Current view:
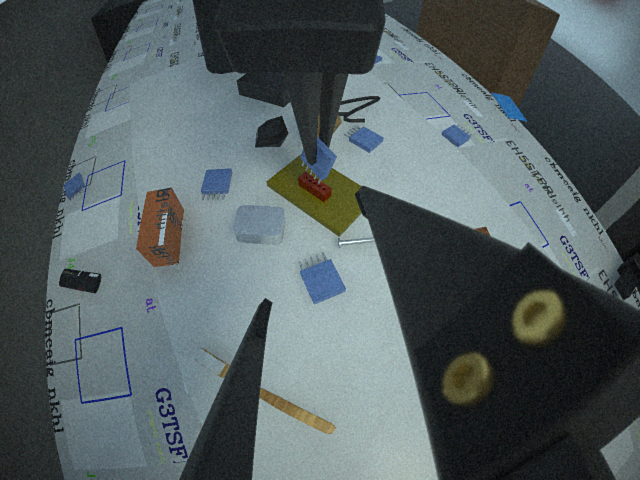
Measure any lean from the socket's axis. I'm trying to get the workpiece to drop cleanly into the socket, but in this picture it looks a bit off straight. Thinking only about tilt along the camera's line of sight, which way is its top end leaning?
Toward the camera

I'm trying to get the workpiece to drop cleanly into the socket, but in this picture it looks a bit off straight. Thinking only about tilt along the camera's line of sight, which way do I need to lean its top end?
Away from the camera

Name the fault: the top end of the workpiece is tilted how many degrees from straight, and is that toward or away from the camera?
7 degrees toward the camera

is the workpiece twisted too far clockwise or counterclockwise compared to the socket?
clockwise

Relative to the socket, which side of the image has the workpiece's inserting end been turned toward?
Left

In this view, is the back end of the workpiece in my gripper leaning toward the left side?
No

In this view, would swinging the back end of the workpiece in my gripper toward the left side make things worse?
No

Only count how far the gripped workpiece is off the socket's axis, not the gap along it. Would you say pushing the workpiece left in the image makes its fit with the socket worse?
Yes

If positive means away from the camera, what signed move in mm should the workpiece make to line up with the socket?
+4 mm

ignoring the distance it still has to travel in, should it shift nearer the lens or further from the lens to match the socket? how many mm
further from the lens, 4 mm

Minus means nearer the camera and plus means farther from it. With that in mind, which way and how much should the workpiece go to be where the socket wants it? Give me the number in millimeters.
+4 mm

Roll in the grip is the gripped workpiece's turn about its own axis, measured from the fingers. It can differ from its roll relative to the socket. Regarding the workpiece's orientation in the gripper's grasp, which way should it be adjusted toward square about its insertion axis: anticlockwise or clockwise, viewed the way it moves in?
Anticlockwise

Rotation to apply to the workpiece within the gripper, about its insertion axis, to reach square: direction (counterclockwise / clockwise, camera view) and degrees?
counterclockwise, 7°
